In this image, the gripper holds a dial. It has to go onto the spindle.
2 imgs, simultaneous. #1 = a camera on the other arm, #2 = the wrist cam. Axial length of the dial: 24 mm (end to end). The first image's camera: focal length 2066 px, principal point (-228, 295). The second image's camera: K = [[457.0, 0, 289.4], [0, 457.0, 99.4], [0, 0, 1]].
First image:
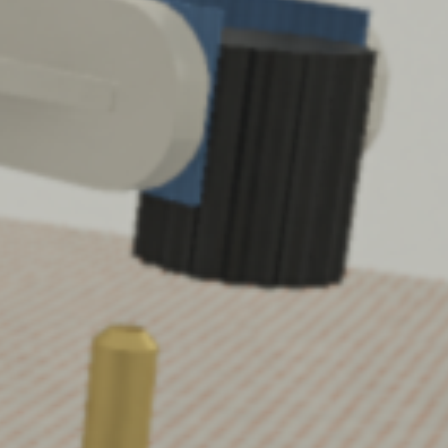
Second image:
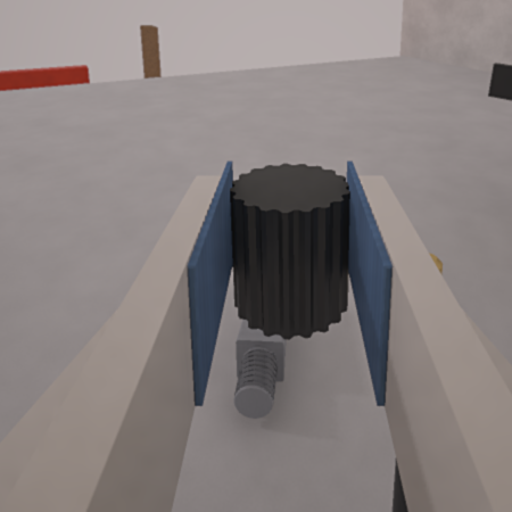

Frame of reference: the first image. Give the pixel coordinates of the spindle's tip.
(127, 327)

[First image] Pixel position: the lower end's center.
(236, 265)

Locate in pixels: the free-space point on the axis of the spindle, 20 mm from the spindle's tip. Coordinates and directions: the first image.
(149, 106)

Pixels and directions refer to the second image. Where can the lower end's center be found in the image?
(291, 298)

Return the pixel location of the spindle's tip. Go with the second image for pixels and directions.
(429, 257)

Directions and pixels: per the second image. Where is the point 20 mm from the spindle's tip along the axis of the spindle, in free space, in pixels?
(435, 174)

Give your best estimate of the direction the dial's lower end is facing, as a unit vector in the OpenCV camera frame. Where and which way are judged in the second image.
[0.01, 0.97, 0.22]

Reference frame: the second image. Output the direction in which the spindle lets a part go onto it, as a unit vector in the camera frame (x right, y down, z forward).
[0.00, 0.97, 0.24]

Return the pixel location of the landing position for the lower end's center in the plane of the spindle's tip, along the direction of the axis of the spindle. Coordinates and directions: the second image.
(291, 299)

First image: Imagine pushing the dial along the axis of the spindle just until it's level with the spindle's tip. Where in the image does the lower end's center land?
(236, 268)

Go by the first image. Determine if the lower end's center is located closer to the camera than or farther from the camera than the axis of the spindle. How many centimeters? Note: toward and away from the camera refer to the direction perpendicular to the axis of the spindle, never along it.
farther, 3.28 cm

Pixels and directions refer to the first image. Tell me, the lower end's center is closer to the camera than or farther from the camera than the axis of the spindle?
farther

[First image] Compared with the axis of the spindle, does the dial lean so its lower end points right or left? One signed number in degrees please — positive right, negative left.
-1

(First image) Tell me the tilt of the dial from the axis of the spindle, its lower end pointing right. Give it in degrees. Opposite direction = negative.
-1

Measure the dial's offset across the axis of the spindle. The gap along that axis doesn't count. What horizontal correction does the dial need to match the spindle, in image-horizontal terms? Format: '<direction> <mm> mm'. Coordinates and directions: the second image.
right 27.8 mm

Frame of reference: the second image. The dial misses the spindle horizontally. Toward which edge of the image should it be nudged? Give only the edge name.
right
